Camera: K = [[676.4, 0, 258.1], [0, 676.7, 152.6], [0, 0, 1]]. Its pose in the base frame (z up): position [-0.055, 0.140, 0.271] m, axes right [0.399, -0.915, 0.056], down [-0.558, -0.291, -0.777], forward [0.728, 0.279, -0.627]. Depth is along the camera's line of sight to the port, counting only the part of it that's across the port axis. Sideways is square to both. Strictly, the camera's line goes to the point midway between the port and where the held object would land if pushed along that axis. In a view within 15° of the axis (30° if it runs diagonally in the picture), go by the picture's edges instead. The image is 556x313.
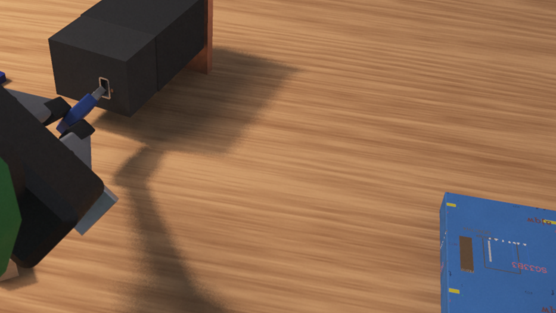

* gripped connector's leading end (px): [99, 93]
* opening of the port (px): [104, 88]
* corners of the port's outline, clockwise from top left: [100, 78], [107, 80], [109, 97], [102, 95]
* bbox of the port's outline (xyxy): [100, 78, 109, 97]
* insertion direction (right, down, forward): [0.40, -0.56, 0.73]
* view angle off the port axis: 47.9°
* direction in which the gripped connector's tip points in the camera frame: [0.36, -0.57, 0.74]
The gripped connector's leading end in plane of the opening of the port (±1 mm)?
no
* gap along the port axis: 3.9 mm
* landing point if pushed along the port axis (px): [103, 89]
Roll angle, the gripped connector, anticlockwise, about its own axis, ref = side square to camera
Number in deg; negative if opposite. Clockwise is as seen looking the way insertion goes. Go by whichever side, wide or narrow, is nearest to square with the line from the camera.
4.2
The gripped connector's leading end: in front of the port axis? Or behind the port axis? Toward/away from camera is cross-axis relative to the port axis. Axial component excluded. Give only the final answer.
behind
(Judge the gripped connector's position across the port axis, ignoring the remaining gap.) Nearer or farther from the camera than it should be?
farther
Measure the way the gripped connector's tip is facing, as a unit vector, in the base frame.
[1.00, 0.04, 0.00]
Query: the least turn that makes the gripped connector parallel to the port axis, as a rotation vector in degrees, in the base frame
[0, 0, -2]
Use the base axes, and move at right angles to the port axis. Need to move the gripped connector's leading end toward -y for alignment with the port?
yes
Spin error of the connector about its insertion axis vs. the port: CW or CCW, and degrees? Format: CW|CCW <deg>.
CW 36.6
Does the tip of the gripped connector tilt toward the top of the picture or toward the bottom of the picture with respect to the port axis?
up
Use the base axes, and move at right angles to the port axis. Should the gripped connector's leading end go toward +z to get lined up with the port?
yes
